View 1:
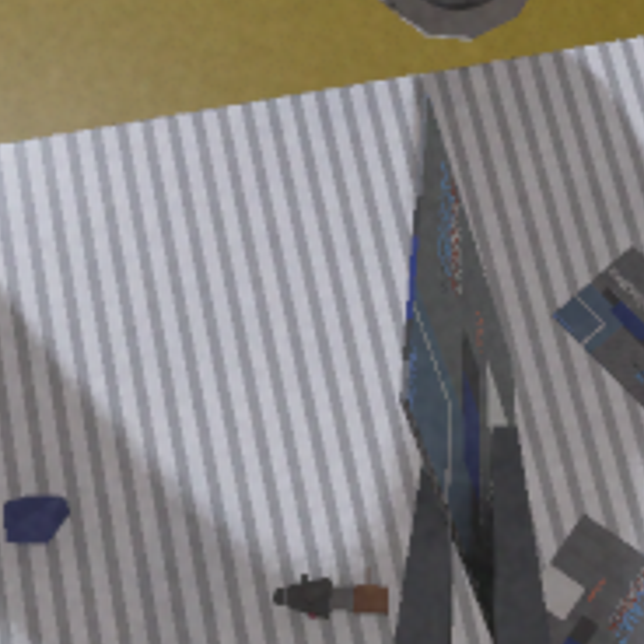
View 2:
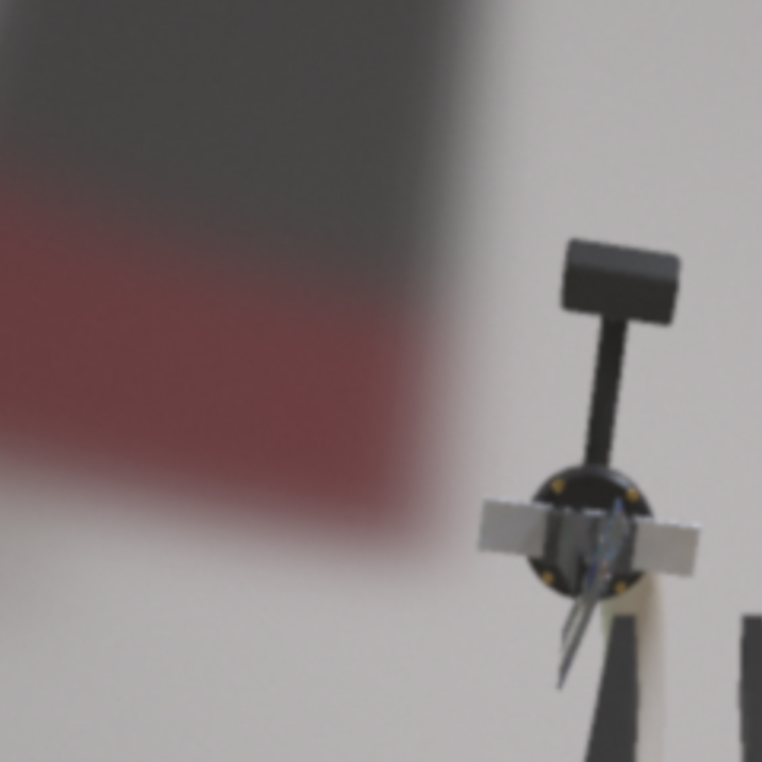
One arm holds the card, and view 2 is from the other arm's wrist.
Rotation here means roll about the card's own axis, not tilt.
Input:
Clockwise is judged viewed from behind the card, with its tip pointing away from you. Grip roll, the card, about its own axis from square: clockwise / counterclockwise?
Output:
counterclockwise

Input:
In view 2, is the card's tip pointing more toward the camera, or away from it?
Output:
toward
